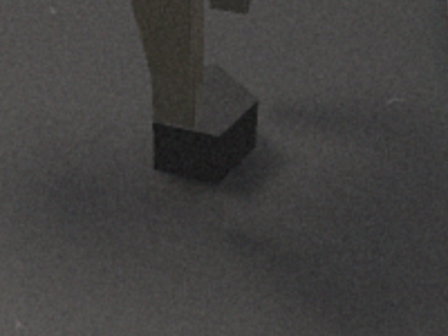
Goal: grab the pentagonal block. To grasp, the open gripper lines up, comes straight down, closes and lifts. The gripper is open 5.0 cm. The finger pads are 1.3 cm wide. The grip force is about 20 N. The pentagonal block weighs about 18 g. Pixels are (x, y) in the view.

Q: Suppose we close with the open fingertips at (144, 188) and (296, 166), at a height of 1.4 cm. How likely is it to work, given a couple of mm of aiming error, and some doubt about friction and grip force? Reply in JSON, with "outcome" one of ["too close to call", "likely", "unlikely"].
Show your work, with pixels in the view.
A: Way in: clear.
Between the pads: nothing. They close 0.4 cm to the side of it.
Answer: {"outcome": "unlikely"}
